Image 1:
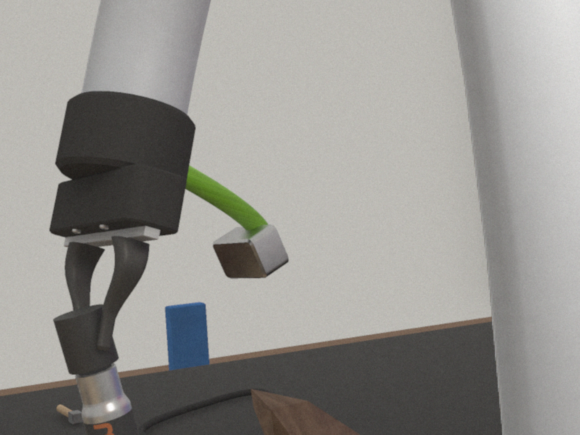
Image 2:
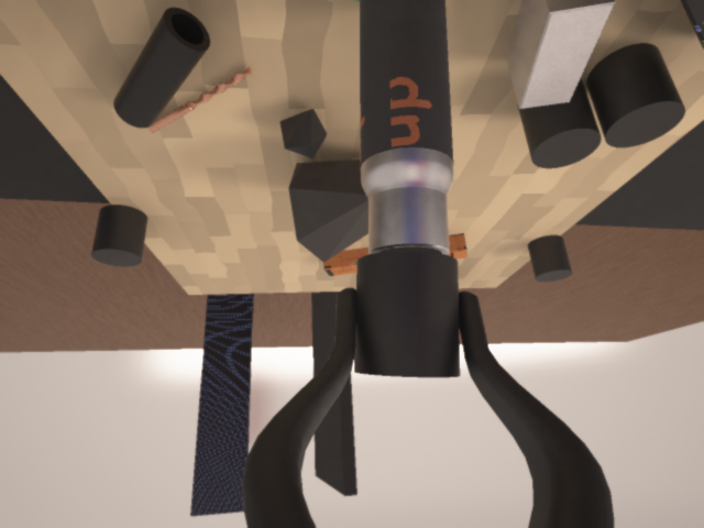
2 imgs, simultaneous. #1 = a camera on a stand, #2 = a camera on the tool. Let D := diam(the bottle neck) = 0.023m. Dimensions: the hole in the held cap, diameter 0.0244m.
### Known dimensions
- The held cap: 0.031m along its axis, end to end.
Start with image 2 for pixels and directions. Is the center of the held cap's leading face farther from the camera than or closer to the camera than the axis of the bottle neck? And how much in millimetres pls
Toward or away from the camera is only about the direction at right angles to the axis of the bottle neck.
0.3 mm closer
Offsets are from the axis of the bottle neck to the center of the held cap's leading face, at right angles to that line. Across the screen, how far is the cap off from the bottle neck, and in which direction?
0.6 mm to the left
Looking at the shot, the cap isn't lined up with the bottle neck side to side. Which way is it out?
Left
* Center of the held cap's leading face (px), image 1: [94, 365]
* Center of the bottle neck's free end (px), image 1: [95, 369]
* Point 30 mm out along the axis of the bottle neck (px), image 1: [81, 318]
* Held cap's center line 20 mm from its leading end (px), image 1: [84, 331]
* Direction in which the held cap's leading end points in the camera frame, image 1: [0.26, 0.96, 0.10]
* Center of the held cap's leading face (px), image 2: [406, 261]
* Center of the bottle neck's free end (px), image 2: [408, 254]
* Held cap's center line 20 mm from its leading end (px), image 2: [406, 332]
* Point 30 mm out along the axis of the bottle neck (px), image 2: [411, 361]
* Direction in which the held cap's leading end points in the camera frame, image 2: [0.03, -0.98, 0.19]
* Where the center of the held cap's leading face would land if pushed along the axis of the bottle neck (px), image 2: [406, 254]
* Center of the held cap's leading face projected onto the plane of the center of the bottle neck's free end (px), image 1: [95, 369]
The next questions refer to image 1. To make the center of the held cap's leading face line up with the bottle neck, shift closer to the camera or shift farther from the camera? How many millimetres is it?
0.7 mm closer
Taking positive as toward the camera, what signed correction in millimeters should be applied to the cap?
+0.7 mm
